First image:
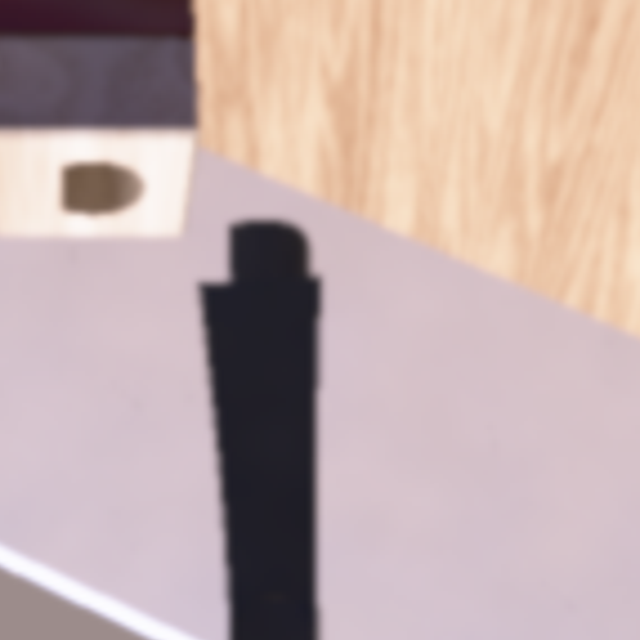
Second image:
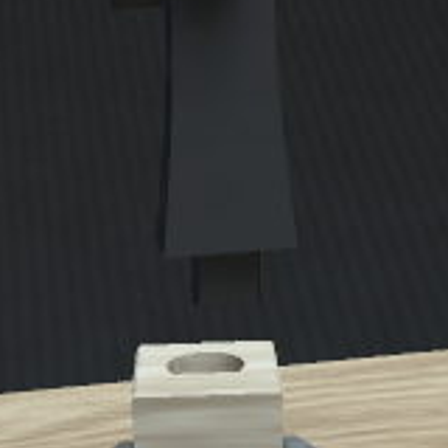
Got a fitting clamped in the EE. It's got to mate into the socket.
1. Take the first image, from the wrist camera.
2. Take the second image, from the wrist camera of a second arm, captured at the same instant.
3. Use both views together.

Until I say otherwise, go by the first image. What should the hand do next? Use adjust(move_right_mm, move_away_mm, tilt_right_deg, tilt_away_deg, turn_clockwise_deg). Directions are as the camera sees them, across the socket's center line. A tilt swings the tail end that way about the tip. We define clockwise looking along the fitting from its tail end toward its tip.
adjust(-11.6, -3.3, 0, 0, 7)
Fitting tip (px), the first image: (258, 242)
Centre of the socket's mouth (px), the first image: (92, 189)
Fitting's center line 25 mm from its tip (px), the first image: (271, 578)
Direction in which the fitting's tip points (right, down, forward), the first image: [-0.03, -0.98, 0.21]
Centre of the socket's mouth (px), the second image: (205, 364)
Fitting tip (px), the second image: (226, 300)
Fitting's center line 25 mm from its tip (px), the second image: (219, 50)
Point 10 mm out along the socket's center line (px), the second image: (202, 264)
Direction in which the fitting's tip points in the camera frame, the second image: [0.06, 0.91, 0.41]
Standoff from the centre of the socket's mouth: 2.8 mm
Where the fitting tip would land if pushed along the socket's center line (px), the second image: (226, 326)
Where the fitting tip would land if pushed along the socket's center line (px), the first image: (256, 206)

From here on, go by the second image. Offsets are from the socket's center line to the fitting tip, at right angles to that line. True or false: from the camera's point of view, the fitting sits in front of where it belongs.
False

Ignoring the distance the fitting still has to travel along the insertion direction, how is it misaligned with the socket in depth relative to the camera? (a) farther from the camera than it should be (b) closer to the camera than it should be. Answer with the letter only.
a
